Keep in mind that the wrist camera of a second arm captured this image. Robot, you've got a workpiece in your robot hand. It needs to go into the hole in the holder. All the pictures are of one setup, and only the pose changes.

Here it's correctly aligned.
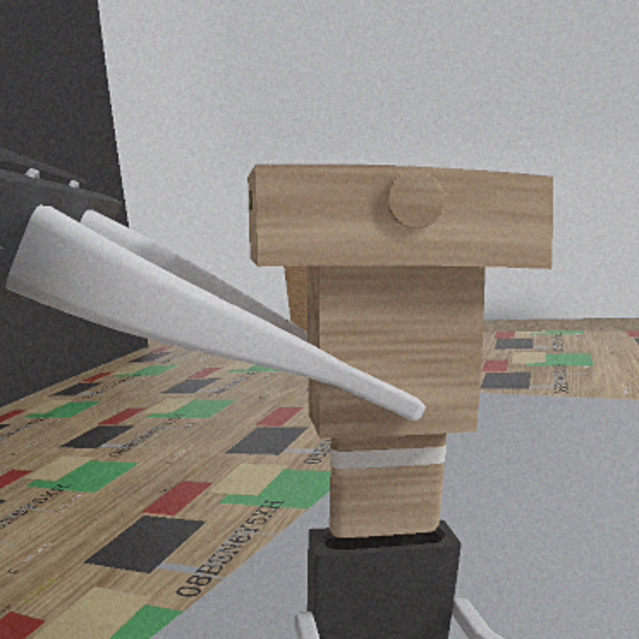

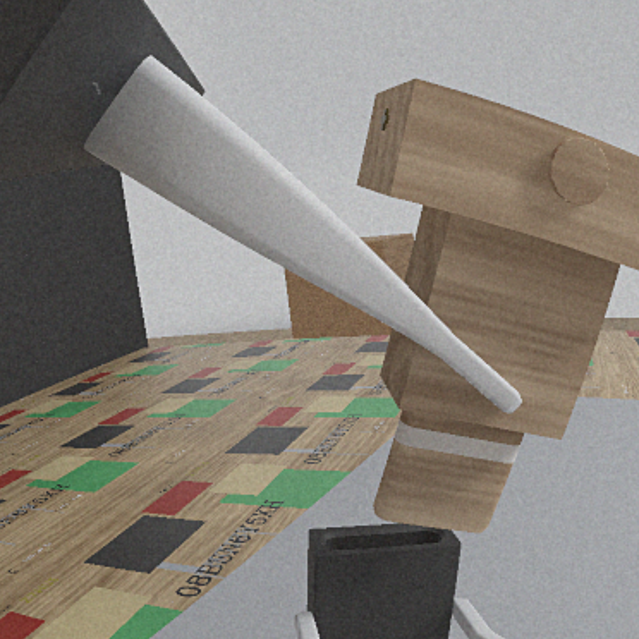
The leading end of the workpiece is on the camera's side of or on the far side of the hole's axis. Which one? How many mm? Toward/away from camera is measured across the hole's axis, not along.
Camera's side, 12 mm

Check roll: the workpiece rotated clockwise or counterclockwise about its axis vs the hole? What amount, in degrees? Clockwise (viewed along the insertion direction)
Clockwise, 1.8 deg

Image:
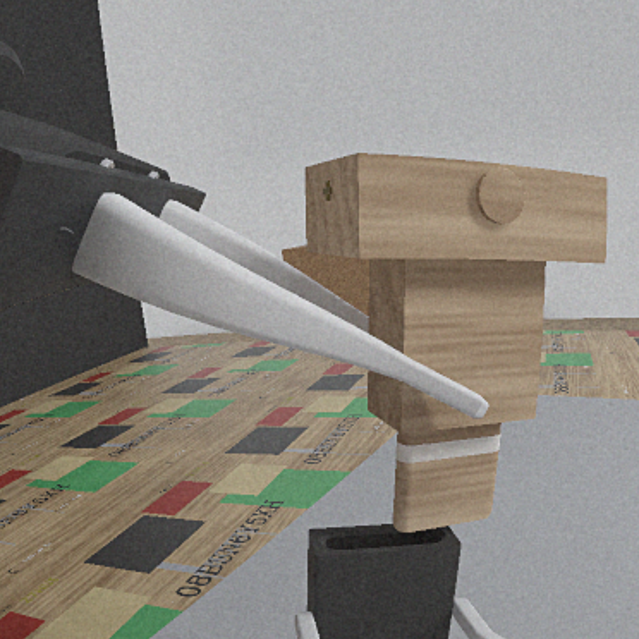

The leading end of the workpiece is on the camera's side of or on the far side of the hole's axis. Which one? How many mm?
Far side, 4 mm

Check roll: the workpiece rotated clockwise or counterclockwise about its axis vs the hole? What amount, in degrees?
Counterclockwise, 10.2 deg

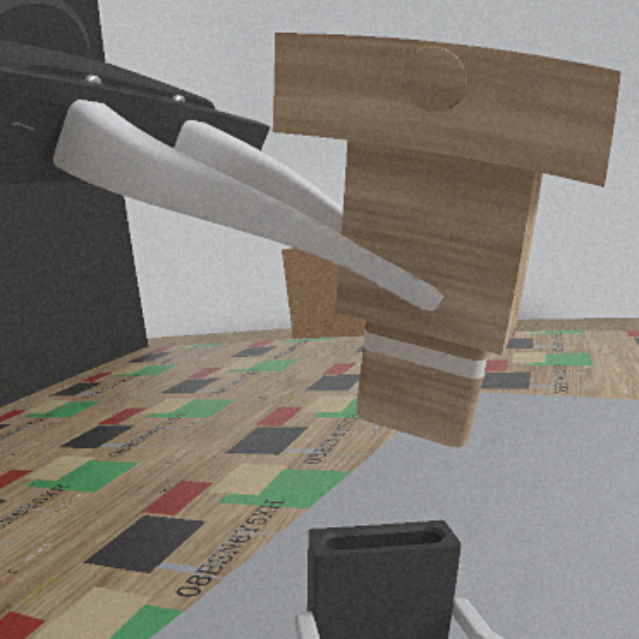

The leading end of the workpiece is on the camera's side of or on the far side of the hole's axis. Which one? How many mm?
Far side, 1 mm

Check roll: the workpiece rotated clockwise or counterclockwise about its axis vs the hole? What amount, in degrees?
Clockwise, 33.1 deg

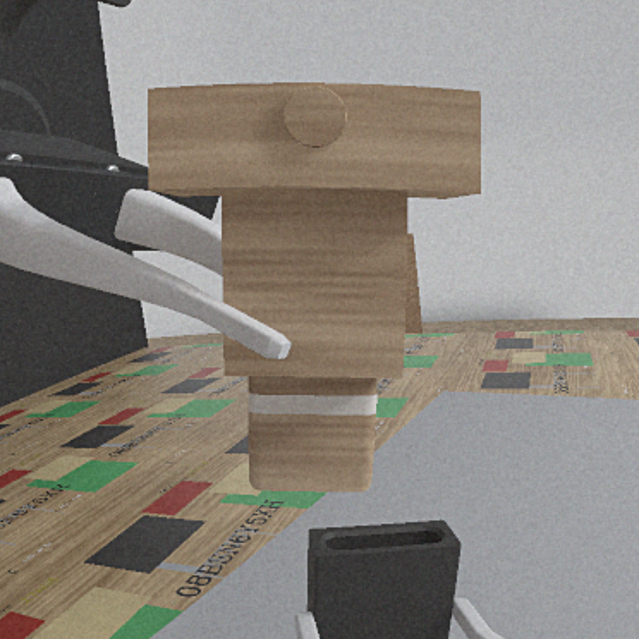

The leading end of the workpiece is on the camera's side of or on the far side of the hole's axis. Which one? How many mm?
Camera's side, 8 mm

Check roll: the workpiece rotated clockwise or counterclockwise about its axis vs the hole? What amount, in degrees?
Clockwise, 7.3 deg

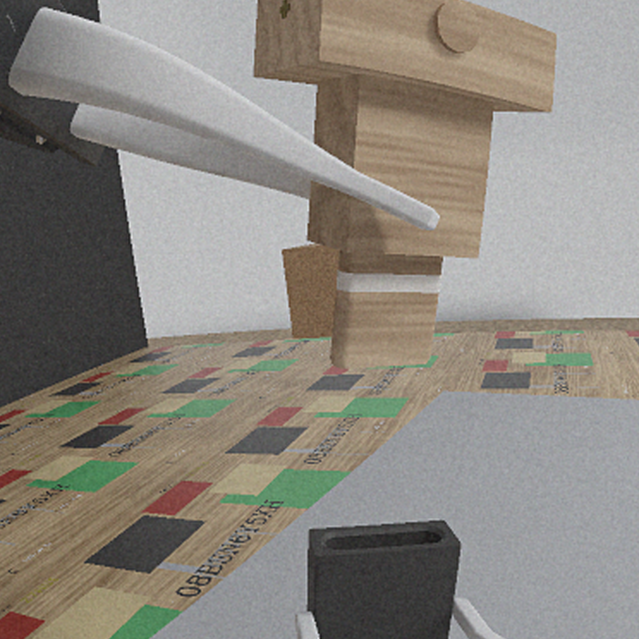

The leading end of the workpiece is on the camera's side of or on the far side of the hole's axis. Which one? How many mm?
Far side, 9 mm

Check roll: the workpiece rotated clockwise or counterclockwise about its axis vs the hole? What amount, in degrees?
Counterclockwise, 19.1 deg

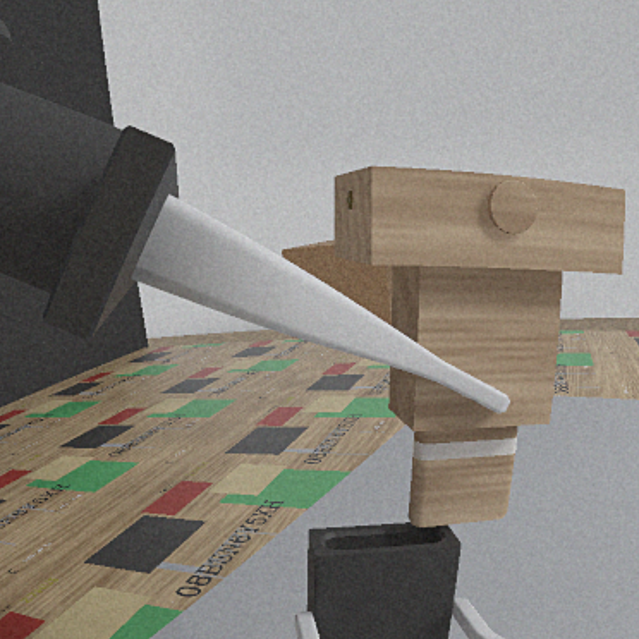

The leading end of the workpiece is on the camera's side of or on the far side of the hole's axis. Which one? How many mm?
Far side, 10 mm

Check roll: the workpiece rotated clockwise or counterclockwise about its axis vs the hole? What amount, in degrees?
Counterclockwise, 3.2 deg

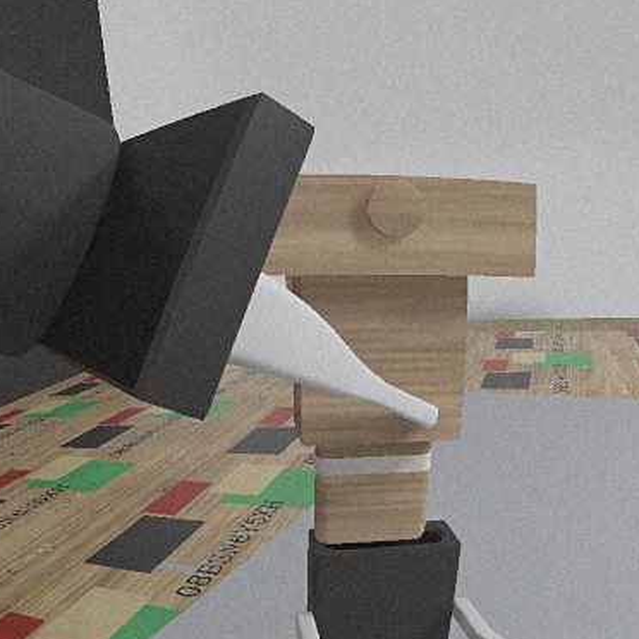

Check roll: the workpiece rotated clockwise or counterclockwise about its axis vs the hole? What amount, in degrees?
Clockwise, 1.2 deg
